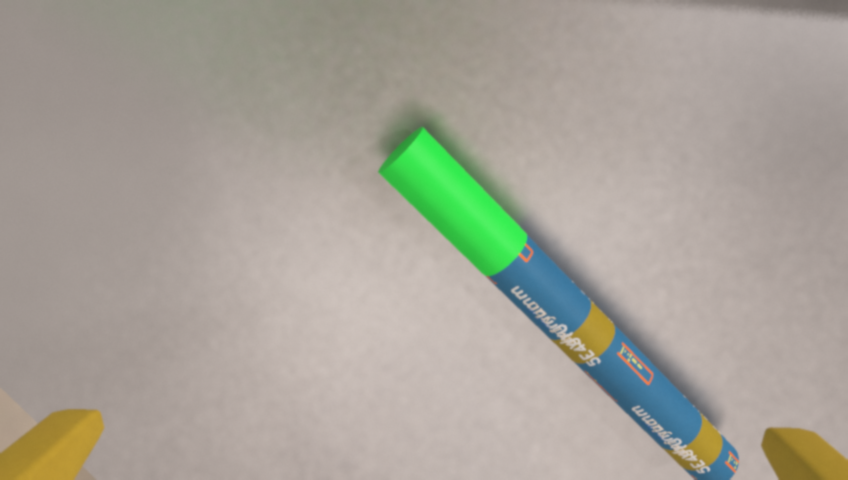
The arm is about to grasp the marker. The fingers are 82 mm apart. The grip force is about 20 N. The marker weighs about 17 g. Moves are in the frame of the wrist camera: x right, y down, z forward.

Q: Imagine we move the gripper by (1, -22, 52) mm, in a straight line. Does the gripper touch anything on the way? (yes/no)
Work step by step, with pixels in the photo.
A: Path of the gripper's tip: (429, 429) to (433, 248)
Height above the table: 98 mm to 42 mm
Nothing is in the way.
Answer: no

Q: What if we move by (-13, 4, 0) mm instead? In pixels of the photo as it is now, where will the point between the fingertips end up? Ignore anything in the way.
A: (328, 463)

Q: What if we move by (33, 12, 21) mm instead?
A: (635, 462)

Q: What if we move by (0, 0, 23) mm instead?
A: (428, 383)

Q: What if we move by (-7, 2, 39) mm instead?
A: (393, 375)

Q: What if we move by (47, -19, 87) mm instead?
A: (601, 258)

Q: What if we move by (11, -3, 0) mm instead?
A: (521, 406)

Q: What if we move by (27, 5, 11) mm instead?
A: (620, 438)
